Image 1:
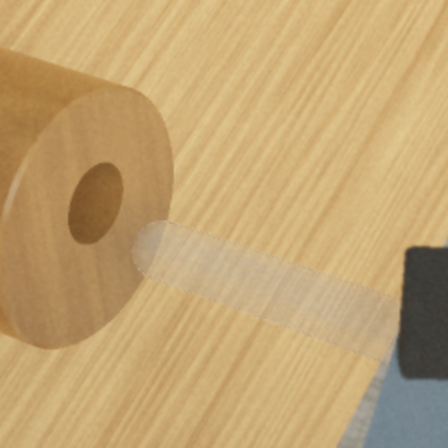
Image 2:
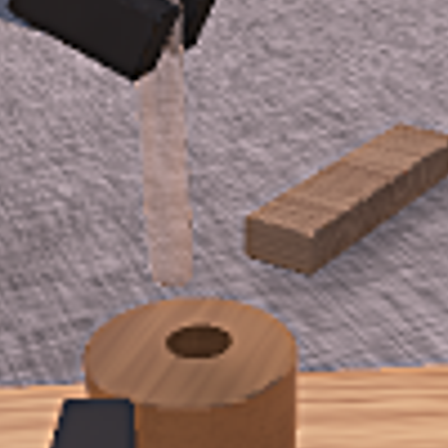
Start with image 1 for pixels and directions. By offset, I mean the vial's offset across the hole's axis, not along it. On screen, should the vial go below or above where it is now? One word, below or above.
above

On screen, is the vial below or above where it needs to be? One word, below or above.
below

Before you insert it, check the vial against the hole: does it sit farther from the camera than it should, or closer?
Closer

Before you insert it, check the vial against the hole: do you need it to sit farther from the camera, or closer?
Farther

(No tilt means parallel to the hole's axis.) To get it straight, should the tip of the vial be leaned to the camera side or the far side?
Lean it 3° to the camera side.

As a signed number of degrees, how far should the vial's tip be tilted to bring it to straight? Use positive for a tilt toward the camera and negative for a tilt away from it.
+3°
